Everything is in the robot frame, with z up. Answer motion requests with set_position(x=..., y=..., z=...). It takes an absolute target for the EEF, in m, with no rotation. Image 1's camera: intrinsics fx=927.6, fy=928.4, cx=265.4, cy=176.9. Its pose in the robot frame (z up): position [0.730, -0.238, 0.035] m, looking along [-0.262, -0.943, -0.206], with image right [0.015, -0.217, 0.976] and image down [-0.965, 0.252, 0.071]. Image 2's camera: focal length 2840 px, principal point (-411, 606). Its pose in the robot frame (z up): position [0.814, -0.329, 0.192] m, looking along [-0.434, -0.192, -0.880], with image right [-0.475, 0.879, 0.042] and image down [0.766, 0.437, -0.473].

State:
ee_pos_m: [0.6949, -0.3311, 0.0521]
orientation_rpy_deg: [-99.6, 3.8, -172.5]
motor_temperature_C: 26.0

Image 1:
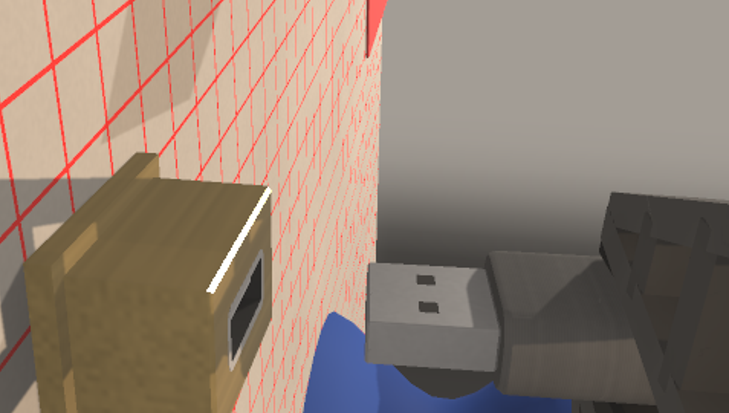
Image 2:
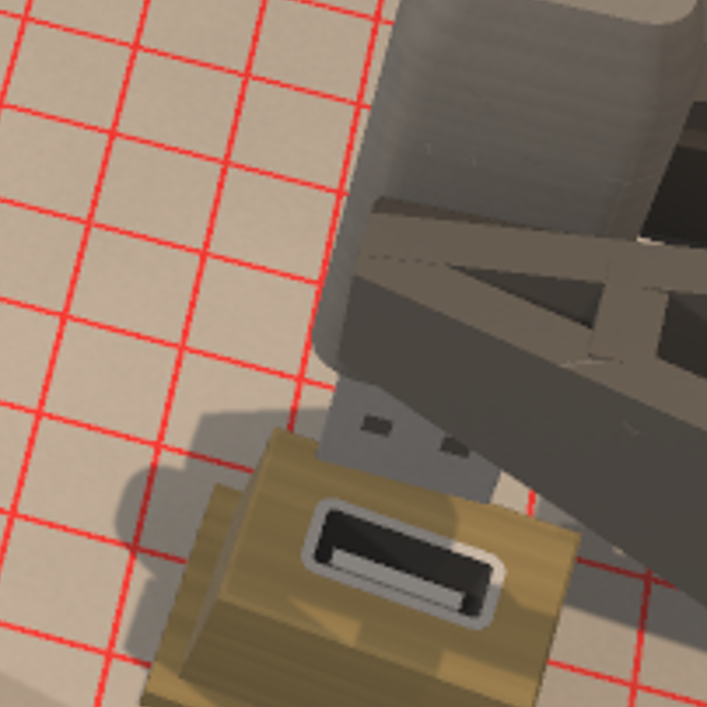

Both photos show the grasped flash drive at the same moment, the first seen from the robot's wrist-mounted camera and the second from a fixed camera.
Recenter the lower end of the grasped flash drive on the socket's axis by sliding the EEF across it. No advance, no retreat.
set_position(x=0.6954, y=-0.3278, z=0.0521)
